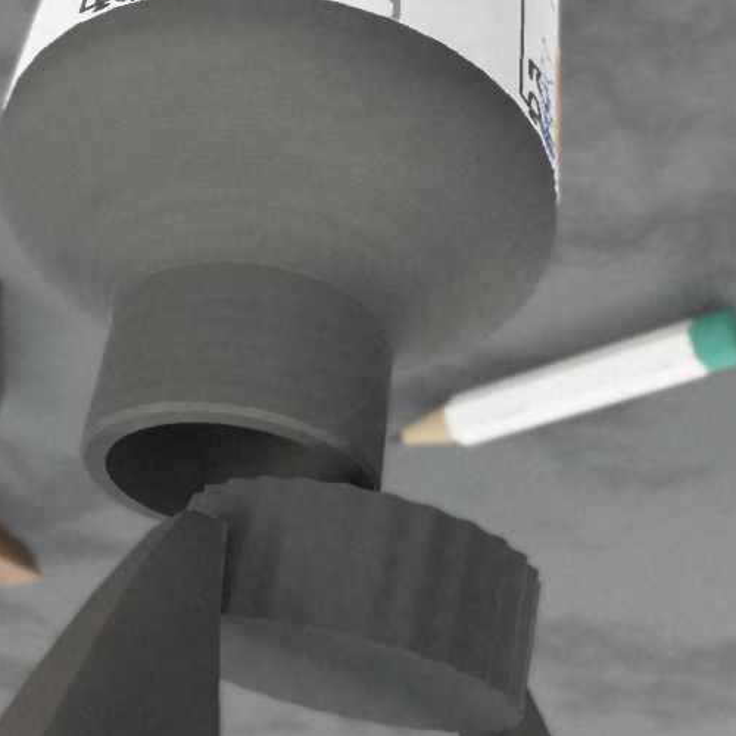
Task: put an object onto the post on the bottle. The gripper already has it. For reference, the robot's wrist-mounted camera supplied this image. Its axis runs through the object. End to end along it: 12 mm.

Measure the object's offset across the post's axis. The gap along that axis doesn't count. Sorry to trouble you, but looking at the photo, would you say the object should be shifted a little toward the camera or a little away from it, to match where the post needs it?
toward
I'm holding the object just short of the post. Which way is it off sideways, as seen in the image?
Right.
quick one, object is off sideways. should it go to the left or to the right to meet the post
to the left
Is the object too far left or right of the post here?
right
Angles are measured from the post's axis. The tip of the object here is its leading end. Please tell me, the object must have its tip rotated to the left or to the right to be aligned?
To the left.
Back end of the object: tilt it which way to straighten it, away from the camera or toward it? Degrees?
Toward the camera, 4.9°
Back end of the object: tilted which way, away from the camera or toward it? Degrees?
Away from the camera, 4.9°
